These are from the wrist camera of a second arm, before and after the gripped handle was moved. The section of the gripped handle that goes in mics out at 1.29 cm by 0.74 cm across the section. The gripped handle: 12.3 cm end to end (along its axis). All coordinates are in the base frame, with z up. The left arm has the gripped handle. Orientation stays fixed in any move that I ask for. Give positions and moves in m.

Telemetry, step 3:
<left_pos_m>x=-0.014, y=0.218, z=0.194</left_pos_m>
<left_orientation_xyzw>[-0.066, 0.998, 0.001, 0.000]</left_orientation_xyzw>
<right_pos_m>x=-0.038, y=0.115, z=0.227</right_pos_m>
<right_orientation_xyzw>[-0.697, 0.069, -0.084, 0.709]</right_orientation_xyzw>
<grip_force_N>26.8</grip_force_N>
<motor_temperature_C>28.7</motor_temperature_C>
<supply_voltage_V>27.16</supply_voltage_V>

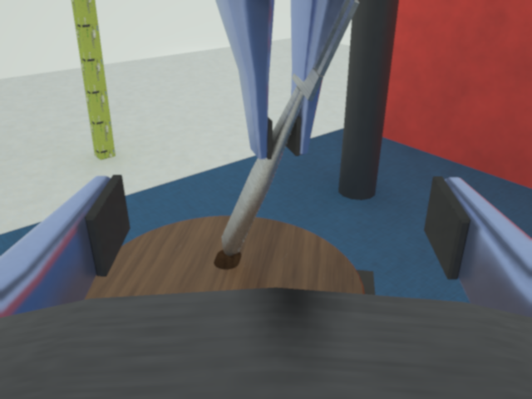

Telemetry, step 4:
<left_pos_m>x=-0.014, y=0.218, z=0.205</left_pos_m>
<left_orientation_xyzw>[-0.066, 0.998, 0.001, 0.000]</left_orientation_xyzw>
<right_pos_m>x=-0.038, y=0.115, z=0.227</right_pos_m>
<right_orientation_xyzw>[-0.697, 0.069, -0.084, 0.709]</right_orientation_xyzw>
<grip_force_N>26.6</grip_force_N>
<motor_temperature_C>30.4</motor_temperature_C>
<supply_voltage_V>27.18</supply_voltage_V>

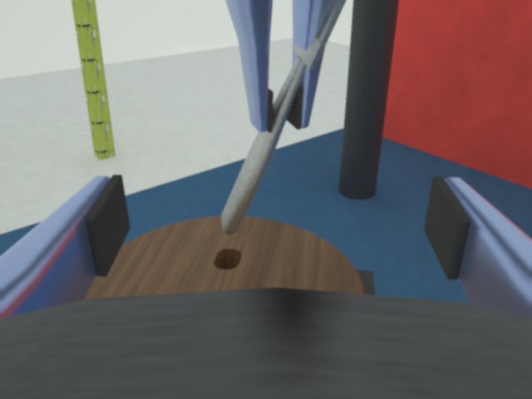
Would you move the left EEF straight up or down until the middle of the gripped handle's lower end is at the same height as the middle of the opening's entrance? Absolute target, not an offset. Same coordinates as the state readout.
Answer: x=-0.014, y=0.218, z=0.191
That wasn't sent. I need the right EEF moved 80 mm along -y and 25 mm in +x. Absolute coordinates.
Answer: x=-0.013, y=0.035, z=0.227
